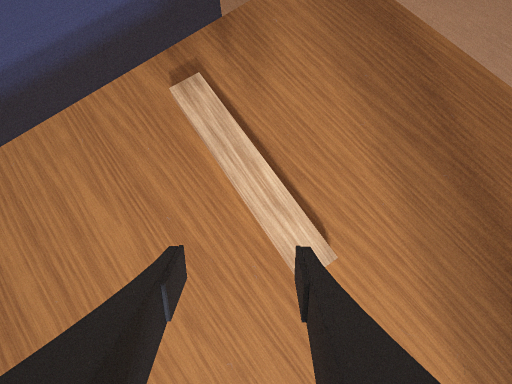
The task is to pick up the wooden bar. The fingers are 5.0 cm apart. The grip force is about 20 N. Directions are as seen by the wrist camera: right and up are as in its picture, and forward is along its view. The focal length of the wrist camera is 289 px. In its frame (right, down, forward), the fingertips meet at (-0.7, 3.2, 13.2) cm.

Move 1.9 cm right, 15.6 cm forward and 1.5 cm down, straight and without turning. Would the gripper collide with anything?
Yes.
